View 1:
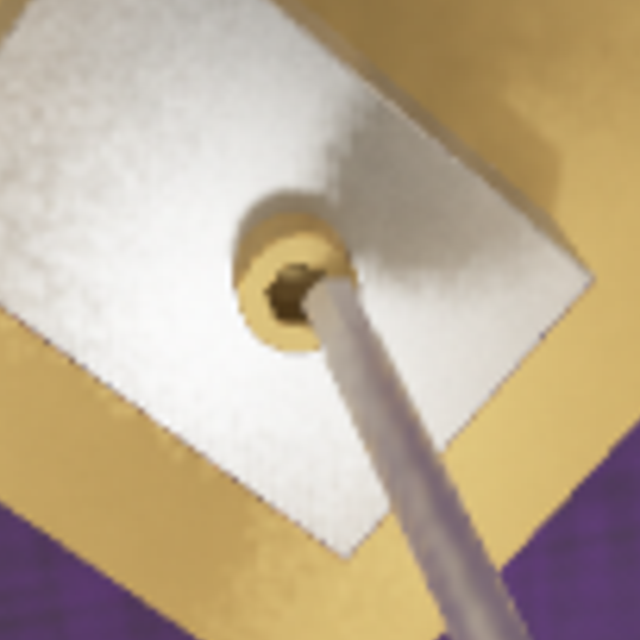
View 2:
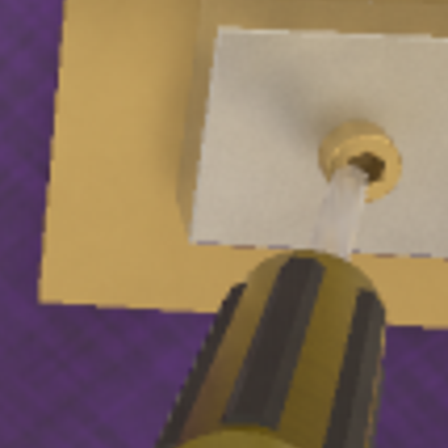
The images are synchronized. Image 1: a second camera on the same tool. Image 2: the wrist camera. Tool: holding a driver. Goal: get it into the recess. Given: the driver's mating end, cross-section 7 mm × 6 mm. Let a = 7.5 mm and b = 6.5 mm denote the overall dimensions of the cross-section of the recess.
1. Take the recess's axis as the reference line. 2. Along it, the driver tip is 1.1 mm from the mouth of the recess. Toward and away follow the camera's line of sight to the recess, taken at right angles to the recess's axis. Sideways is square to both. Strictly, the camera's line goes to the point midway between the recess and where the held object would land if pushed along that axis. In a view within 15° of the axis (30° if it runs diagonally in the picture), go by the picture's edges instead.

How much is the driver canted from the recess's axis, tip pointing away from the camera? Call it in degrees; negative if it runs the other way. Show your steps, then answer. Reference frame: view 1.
Tip at (329, 300)
50 mm back along its center line: (464, 583)
If it were straight, that would be at (393, 468)
The difference has a component of 144.6 px away from the camera
At about 9.27 px/mm, that's 144.6 / 9.27 = 15.6 mm
Its back end leans asin(15.6 / 50) = 18° that way, so its tip points towards the camera
Answer: -18

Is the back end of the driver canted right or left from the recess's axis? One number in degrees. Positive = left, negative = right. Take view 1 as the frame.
-3

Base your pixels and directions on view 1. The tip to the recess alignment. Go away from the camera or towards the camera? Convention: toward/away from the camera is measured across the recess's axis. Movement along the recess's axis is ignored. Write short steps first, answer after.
View 1: tip at (329, 300), recess at (299, 295)
View 2: tip at (349, 181), recess at (364, 170)
Let g be the gap along the axis, d the offset away from view 1's camera, and s the offset to the right in view 1
s ≈ 3.0 mm
In view 1 it looks 1.6 mm out along the axis: 0.33 g + 0.94 d - 0.02 s = 1.6
In view 2 it looks 0.4 mm out along the axis: 0.44 g - 0.82 d + 0.36 s = 0.4
Solving: g = 1.1 mm, d = 1.4 mm
Answer: Towards
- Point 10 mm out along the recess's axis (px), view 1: (309, 324)
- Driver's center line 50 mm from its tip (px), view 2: (326, 259)
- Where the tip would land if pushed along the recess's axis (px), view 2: (348, 178)
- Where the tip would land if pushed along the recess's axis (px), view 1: (328, 297)

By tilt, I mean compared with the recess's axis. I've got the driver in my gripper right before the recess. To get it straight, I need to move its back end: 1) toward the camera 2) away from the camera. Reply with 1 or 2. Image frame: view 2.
2

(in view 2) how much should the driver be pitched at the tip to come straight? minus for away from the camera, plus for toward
+15°
